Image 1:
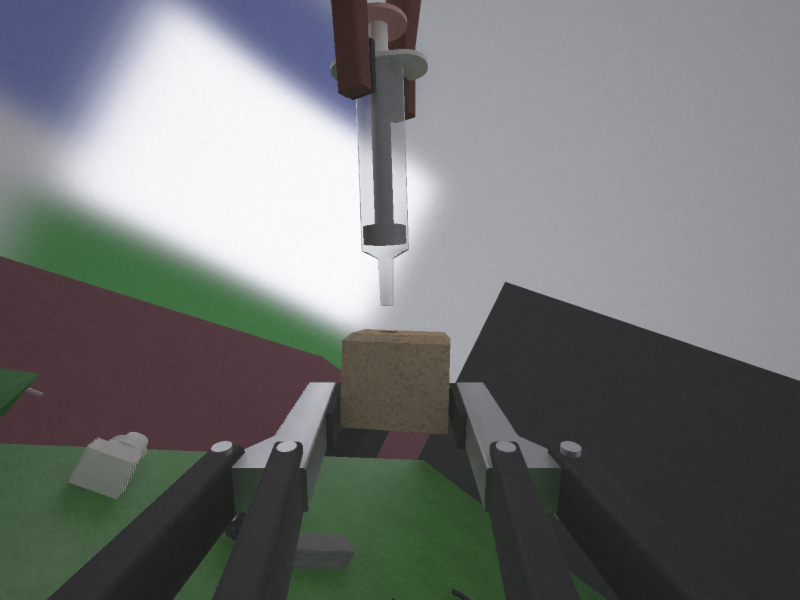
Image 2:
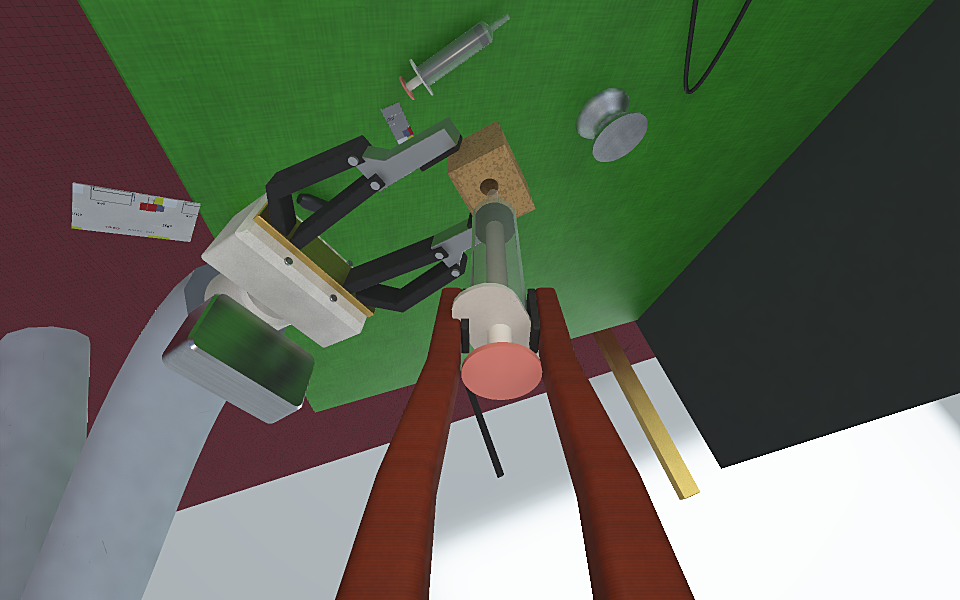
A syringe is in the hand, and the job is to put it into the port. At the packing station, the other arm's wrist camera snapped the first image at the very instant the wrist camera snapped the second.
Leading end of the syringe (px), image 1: [387, 305]
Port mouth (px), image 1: [388, 331]
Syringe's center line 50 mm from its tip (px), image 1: [382, 163]
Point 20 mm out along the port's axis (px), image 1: [390, 274]
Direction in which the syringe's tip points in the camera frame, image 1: [0.03, 1.00, 0.04]
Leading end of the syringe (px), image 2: [492, 194]
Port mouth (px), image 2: [489, 187]
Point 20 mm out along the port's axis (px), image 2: [493, 210]
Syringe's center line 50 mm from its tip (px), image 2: [496, 263]
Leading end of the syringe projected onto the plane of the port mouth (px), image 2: [490, 183]
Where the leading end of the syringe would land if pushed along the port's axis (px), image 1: [386, 331]

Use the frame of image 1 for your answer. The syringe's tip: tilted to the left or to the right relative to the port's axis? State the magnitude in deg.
Right, 4°

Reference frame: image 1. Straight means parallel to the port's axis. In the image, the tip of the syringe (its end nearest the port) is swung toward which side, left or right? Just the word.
right

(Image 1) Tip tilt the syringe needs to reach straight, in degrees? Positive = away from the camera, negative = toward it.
-3°

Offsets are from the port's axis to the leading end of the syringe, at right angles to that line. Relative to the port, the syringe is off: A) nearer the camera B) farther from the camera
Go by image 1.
B

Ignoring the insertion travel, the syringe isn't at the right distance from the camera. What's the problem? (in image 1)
It's too far from the camera.

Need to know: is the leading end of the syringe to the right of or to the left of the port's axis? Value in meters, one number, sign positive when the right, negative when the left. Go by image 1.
-0.0008

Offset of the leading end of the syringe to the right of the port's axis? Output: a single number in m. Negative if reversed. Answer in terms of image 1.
-0.0008

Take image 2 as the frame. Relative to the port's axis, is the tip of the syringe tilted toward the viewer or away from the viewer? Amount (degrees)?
Away, 2°

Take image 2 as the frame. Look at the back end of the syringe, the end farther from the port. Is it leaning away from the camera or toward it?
Toward it

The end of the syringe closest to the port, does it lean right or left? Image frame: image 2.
It leans right.

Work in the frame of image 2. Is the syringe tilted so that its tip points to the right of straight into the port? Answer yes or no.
yes
